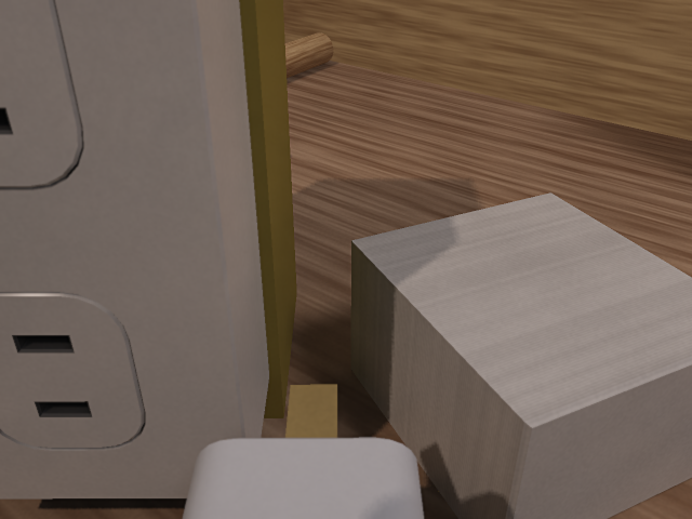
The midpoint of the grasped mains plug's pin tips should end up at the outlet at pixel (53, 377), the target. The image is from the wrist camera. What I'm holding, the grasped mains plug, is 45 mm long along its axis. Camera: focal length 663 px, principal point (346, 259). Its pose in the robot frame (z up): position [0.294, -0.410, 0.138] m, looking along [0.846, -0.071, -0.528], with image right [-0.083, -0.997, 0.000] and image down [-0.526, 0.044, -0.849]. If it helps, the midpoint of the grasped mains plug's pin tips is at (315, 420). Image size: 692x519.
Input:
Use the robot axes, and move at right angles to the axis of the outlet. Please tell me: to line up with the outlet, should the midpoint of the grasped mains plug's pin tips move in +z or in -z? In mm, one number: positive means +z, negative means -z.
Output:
1.9

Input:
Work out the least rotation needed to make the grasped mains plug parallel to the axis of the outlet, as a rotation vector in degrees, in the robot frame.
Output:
[0, 0, 0]

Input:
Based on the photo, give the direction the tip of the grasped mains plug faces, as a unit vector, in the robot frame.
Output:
[1.00, -0.08, 0.01]

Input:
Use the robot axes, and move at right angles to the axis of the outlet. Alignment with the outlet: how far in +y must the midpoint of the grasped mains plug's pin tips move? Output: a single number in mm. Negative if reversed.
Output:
38.5

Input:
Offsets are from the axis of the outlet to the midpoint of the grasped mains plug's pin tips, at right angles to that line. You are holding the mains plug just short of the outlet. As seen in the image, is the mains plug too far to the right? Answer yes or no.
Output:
Yes

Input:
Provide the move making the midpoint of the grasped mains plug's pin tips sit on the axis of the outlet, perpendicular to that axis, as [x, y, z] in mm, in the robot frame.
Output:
[3.1, 38.5, 1.9]

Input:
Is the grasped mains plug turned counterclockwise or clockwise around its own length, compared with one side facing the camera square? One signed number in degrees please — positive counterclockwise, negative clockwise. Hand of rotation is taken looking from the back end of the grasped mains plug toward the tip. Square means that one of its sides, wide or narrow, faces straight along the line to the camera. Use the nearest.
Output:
3.3
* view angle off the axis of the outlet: 46.9 degrees
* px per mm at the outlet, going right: 7.2
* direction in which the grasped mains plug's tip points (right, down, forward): [0.00, -0.53, 0.85]
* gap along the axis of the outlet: 6.8 mm
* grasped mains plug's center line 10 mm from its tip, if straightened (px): (312, 478)
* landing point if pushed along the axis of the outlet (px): (317, 386)
